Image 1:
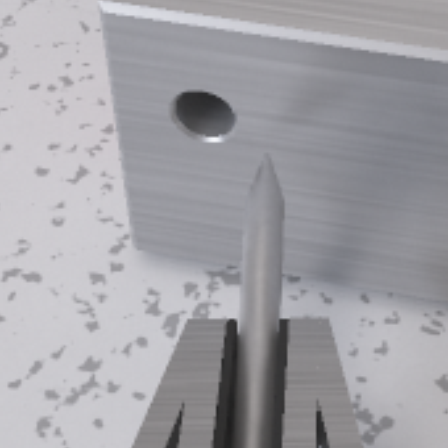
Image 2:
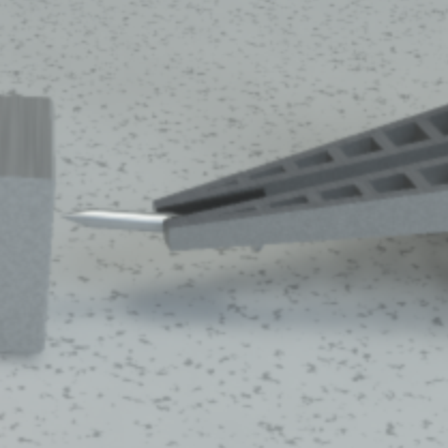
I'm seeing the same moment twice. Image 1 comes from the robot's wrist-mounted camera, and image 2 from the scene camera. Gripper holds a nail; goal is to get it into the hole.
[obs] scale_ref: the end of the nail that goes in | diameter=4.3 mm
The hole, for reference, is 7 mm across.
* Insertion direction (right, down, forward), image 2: [-1.00, -0.05, -0.01]
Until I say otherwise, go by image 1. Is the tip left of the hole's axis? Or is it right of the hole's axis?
Right
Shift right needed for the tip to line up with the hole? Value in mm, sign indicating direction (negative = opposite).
-8
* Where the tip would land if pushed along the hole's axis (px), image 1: (271, 140)
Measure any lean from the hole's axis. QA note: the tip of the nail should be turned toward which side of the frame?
Right
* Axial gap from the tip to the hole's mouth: 2 mm
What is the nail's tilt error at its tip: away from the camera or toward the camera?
The tip is off by 3° toward the camera.
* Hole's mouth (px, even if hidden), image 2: (51, 221)
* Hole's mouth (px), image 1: (203, 117)
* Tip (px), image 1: (266, 154)
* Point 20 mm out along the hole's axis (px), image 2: (146, 225)
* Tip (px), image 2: (61, 215)
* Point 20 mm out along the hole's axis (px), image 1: (148, 250)
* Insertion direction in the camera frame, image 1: [0.20, -0.66, 0.72]
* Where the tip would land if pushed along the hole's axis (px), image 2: (50, 215)
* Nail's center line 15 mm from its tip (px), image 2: (127, 220)
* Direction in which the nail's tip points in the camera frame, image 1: [-0.01, -0.76, 0.65]
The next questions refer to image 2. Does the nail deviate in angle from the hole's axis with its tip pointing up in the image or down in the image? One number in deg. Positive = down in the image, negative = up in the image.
-1
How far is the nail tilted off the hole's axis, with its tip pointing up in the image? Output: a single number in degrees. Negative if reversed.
1
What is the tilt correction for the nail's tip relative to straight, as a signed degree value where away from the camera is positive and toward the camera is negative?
+14°
